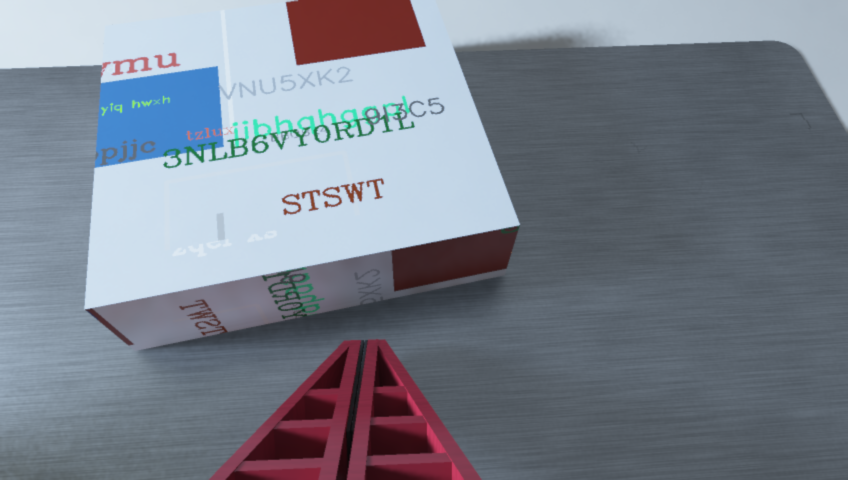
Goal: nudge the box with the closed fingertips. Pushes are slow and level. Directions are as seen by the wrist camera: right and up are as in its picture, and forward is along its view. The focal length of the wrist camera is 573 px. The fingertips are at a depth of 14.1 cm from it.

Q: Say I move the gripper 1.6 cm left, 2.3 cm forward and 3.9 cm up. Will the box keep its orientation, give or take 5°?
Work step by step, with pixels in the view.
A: The push goes from (365, 363) to (318, 209).
In the view, it goes mostly up.
The center of mass is at (298, 146). Projected to the push's height, it's at (303, 164).
The push's line passes through the center of mass.
Pushing up, through the center of mass, slides it with almost no turn.
Answer: Yes.

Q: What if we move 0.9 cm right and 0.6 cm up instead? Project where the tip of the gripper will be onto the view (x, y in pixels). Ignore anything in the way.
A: (402, 338)
